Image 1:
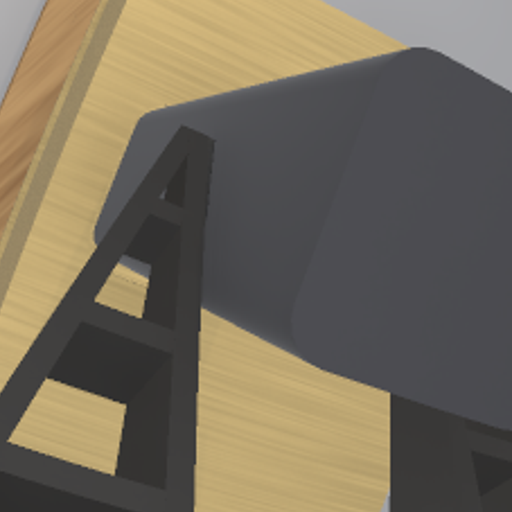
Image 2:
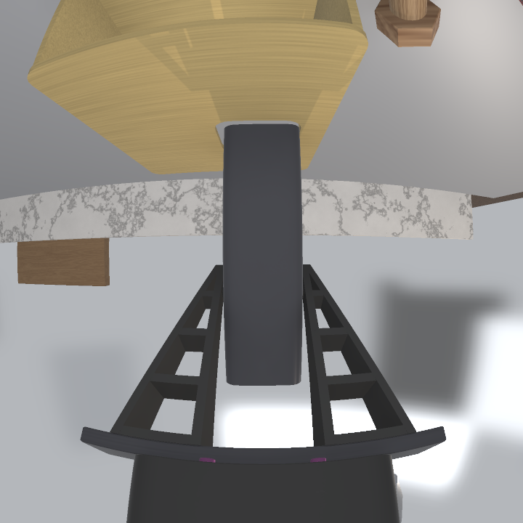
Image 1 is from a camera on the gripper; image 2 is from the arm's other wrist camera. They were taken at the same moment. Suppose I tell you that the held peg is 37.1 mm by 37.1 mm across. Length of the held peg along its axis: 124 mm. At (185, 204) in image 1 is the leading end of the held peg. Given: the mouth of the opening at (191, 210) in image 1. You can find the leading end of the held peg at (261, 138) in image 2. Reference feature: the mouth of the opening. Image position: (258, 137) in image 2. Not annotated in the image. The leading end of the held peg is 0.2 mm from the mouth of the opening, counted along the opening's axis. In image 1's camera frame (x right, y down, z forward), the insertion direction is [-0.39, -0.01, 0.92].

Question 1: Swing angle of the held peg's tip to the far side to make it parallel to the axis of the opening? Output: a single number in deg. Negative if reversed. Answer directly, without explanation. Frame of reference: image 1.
0
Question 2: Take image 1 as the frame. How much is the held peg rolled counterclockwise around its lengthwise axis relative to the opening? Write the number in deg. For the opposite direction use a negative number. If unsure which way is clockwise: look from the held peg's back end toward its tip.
0
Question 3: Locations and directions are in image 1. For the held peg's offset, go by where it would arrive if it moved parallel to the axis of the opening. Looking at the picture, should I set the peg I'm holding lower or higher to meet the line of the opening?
lower
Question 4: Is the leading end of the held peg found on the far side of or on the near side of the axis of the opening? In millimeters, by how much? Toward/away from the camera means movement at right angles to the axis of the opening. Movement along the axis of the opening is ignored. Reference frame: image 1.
2 mm to the near side
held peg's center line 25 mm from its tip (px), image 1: (216, 209)
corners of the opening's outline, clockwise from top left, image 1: (145, 94), (297, 162), (237, 321), (78, 261)
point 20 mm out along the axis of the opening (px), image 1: (216, 214)
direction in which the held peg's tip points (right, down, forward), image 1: [-0.39, -0.01, 0.92]
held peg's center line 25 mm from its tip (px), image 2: (262, 183)
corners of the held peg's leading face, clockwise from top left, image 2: (222, 125), (300, 124), (293, 150), (230, 151)
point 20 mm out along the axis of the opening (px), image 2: (258, 173)
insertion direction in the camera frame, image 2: [0.00, -1.00, -0.02]
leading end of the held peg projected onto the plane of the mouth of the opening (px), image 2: (261, 138)
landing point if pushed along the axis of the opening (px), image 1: (185, 204)
